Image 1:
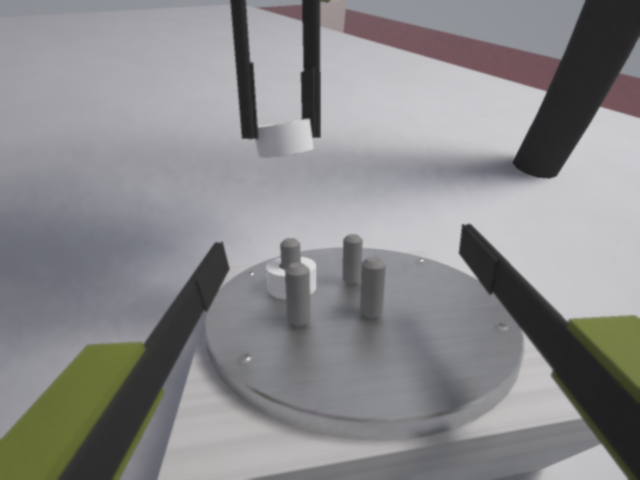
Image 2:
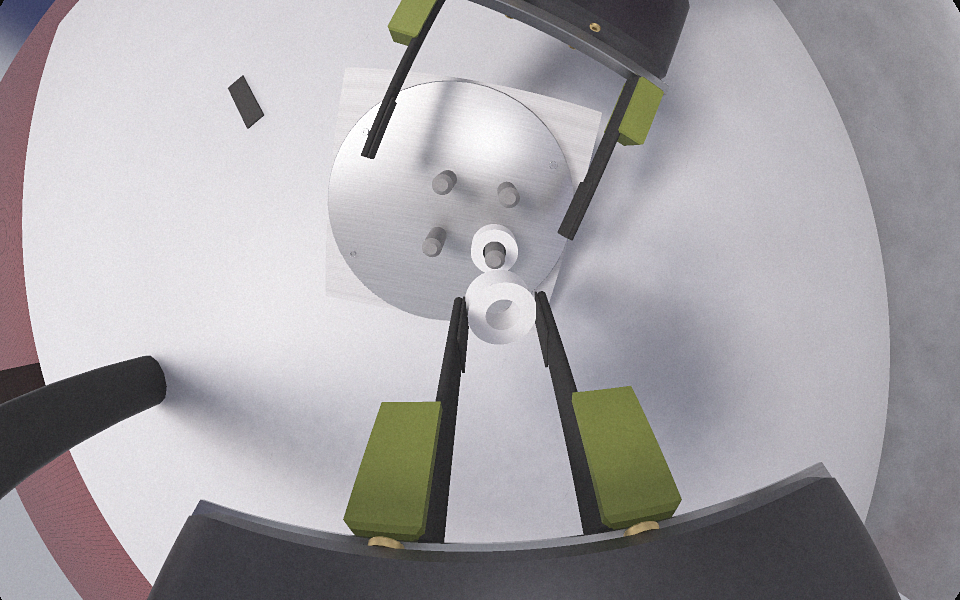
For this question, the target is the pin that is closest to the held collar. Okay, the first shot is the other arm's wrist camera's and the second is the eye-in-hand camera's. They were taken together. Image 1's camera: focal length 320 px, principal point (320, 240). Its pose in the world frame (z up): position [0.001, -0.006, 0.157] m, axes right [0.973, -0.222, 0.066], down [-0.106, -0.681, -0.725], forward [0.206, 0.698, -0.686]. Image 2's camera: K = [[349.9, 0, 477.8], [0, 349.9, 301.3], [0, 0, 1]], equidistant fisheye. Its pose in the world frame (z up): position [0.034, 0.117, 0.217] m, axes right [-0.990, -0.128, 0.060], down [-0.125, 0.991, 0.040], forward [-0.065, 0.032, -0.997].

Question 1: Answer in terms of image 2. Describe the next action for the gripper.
Swing the held collar's rear end 8° to the left, pivoting on its leading end. Then guide it straight on.
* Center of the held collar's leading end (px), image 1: (286, 152)
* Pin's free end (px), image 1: (290, 239)
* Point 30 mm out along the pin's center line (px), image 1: (287, 175)
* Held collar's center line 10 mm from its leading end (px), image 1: (281, 128)
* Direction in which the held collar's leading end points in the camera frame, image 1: [0.13, 0.92, 0.37]
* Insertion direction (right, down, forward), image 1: [0.01, 0.95, 0.33]
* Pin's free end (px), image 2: (495, 261)
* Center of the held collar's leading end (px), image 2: (497, 299)
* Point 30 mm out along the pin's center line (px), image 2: (496, 287)
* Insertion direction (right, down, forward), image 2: [0.02, -0.45, 0.89]
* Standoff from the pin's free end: 39.6 mm
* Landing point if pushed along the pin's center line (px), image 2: (495, 262)
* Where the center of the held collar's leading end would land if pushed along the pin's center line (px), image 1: (289, 239)
